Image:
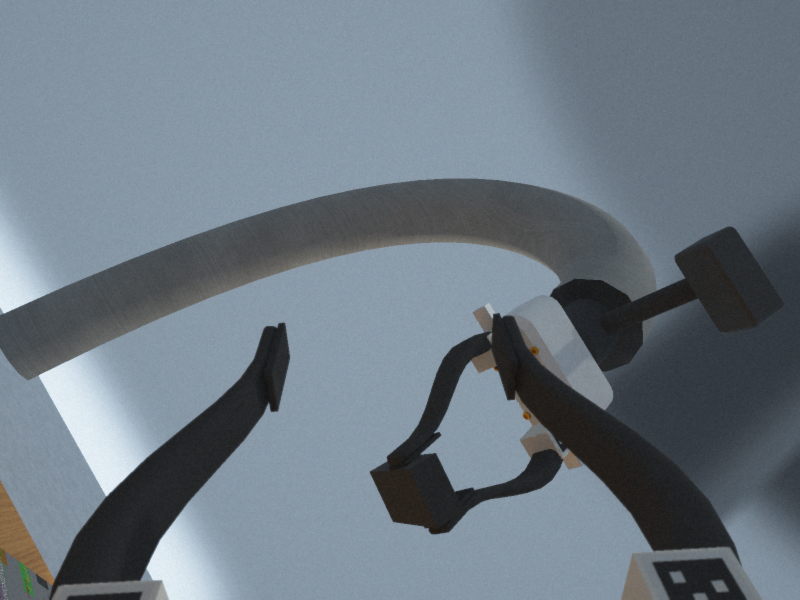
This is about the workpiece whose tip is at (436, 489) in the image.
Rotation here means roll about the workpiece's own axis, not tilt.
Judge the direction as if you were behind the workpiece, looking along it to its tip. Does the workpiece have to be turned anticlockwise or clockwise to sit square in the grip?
clockwise
